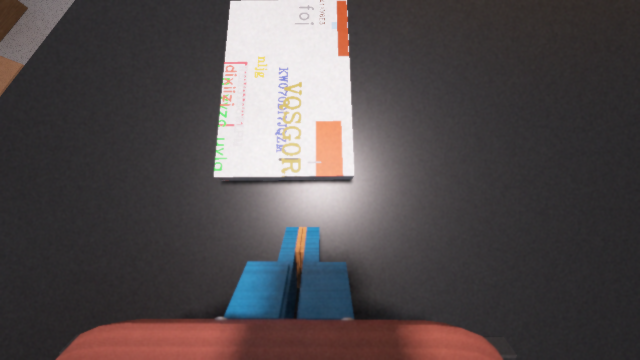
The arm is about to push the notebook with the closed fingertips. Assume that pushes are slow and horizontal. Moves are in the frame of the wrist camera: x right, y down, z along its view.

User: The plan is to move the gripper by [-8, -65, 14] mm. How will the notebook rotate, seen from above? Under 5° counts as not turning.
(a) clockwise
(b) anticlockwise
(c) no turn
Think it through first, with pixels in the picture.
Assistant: The push goes from [303, 244] to [292, 133].
In the picture, it goes mostly up.
The center of mass is at [287, 85].
The push's line passes through the center of mass.
Pushing up, through the center of mass, slides it with almost no turn.
Answer: c

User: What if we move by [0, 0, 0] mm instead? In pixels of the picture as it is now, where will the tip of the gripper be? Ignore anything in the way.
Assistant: [303, 244]

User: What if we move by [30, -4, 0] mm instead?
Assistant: [357, 237]
